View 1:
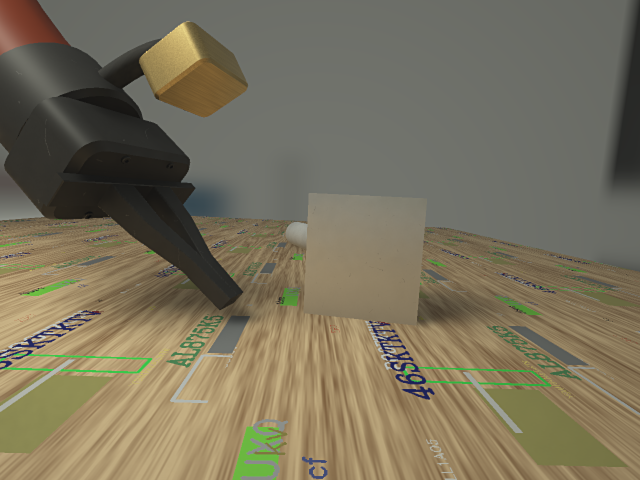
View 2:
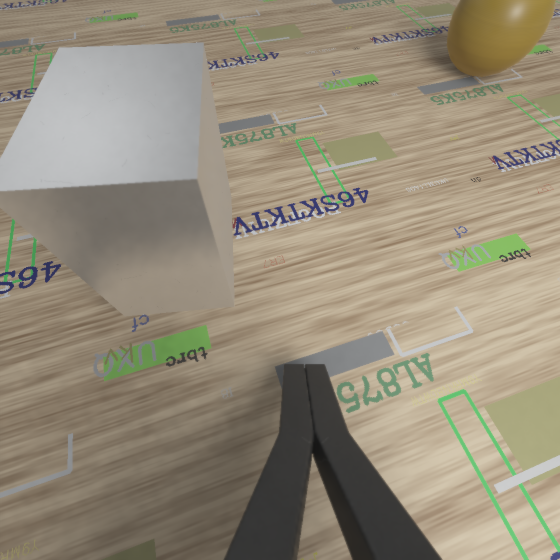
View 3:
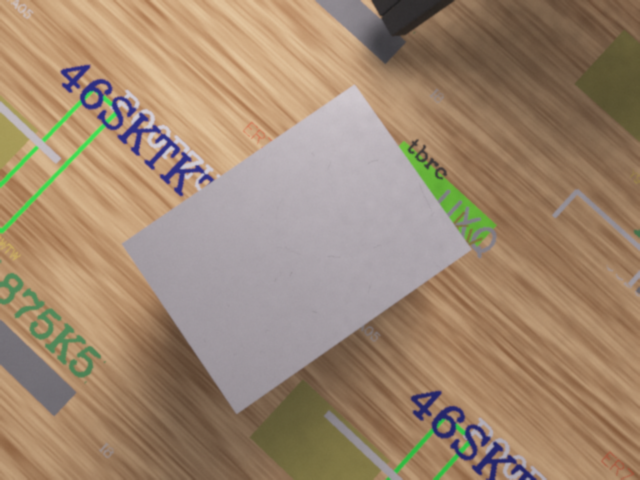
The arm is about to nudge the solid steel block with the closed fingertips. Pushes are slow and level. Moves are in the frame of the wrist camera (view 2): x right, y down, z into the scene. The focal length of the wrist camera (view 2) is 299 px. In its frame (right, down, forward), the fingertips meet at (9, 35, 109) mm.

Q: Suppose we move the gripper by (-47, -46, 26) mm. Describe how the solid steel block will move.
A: It slides along with almost no turn.

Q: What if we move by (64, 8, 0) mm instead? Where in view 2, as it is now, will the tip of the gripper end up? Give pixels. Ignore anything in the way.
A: (479, 396)
